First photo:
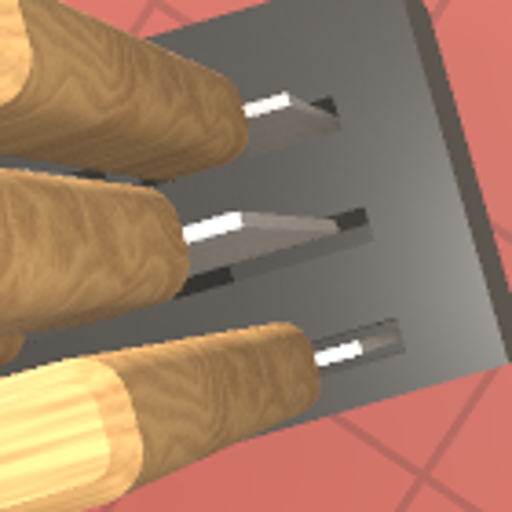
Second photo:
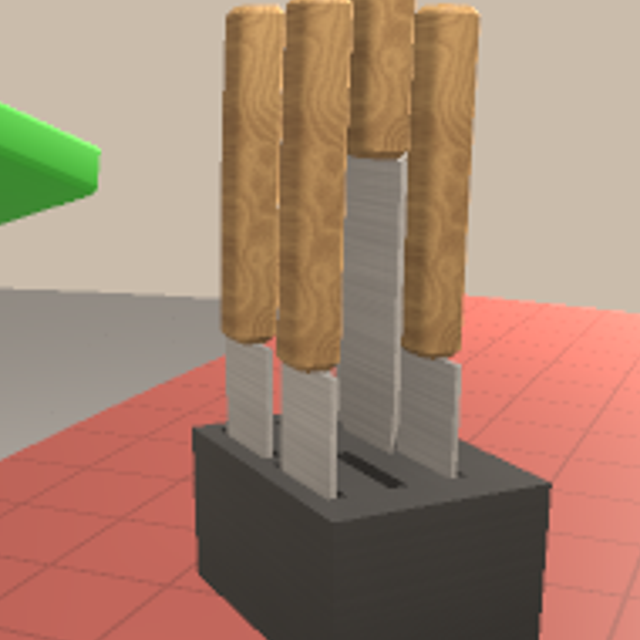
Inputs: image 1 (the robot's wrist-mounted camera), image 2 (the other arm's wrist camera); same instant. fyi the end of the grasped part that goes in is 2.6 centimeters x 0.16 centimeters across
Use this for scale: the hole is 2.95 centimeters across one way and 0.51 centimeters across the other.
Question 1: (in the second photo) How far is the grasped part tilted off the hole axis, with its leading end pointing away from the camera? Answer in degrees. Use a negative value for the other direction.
0
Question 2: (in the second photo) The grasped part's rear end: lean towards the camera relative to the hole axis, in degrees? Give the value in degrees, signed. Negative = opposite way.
0
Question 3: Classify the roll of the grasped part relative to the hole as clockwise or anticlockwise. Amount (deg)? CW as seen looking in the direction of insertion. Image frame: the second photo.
0 deg
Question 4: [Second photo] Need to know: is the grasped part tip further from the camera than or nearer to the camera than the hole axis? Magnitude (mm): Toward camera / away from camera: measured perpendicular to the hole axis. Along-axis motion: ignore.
0 mm
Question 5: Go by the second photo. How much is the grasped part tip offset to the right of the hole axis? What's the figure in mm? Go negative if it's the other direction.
0
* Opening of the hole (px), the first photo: (269, 253)
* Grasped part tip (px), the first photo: (255, 253)
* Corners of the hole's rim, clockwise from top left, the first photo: (164, 265), (364, 206), (374, 241), (174, 299)
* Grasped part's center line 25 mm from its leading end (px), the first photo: (213, 254)
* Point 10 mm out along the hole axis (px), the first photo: (253, 252)
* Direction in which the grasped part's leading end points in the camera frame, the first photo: [0.03, 0.02, 1.00]
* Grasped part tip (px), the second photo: (367, 440)
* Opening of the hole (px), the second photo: (367, 469)
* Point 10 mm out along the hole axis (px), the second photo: (368, 429)
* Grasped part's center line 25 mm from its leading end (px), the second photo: (369, 338)
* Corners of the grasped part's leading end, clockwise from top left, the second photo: (345, 429), (347, 429), (391, 452), (388, 453)
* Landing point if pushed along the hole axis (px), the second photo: (366, 468)
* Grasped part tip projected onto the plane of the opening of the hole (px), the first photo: (265, 254)
